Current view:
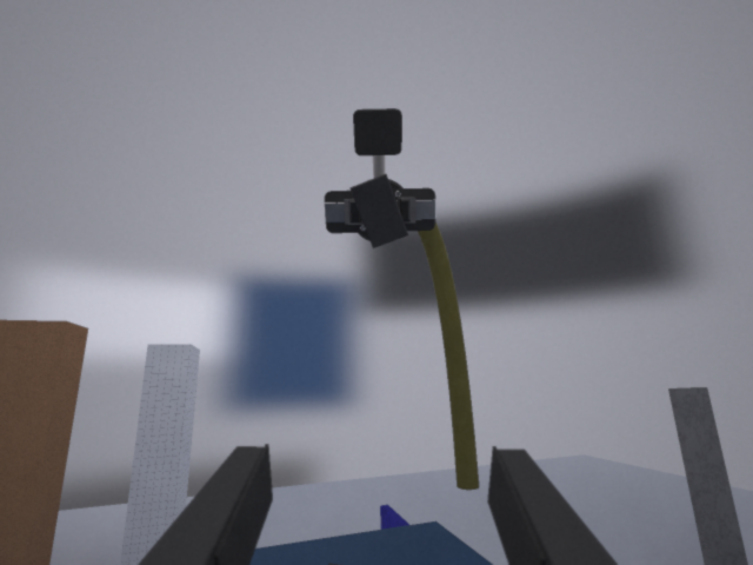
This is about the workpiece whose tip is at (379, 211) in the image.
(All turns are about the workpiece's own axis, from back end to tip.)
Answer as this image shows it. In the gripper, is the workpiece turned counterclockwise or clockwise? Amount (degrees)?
19° counterclockwise
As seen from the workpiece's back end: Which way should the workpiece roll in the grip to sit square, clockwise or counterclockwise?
counterclockwise
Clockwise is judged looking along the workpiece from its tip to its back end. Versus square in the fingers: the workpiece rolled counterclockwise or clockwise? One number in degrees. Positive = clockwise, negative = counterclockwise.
-19
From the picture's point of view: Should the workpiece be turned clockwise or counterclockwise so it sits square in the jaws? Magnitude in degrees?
19° clockwise
